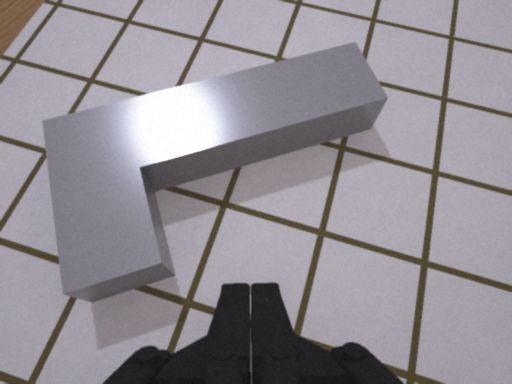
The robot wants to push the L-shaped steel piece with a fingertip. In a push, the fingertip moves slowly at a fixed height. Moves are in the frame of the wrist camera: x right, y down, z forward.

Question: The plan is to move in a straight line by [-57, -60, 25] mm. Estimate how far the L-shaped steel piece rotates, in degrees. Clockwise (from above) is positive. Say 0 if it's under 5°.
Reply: 53

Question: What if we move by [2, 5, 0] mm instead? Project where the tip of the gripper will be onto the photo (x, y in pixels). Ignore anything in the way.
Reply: [257, 320]
